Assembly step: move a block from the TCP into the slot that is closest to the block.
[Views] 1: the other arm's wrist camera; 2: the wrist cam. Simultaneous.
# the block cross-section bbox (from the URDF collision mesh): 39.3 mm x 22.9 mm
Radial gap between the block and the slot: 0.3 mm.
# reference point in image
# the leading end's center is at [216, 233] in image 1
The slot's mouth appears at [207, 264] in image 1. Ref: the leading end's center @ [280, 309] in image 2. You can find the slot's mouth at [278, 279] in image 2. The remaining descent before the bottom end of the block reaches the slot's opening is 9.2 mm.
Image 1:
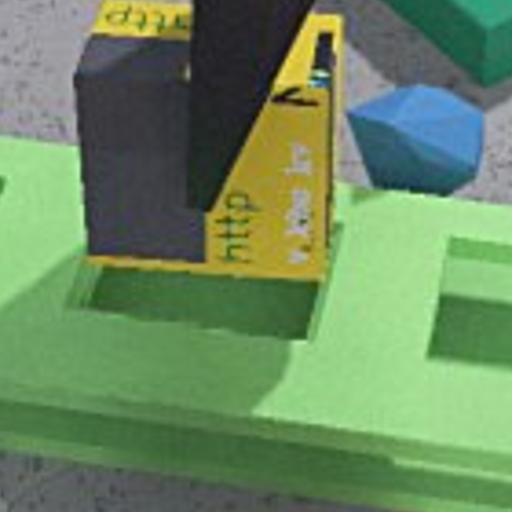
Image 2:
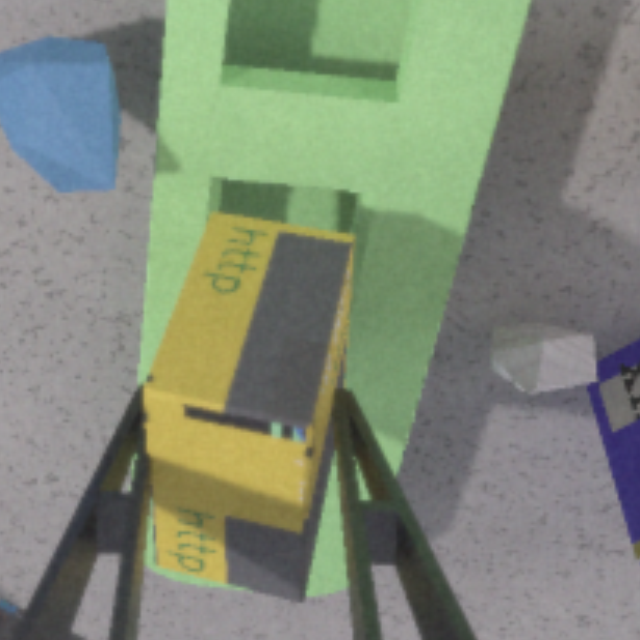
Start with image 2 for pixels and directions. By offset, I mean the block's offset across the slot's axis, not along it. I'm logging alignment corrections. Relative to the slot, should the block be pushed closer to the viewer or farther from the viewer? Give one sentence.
It should be pushed farther from the viewer.
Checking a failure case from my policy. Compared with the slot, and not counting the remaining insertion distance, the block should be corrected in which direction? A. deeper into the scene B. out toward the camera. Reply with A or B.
A
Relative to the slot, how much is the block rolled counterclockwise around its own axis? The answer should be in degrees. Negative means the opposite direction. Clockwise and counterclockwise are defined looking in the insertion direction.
+6
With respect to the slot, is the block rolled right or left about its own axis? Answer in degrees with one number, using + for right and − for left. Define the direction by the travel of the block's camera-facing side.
-6
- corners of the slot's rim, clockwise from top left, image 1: [116, 199], [332, 229], [305, 334], [77, 301]
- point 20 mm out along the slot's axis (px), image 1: [199, 189]
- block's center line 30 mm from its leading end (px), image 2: [240, 453]
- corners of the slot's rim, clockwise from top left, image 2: [222, 186], [363, 201], [329, 363], [202, 349]
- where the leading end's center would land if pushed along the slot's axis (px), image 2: [280, 270]
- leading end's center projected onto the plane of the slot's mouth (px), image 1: [220, 266]
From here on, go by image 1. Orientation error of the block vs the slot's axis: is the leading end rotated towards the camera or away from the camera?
towards
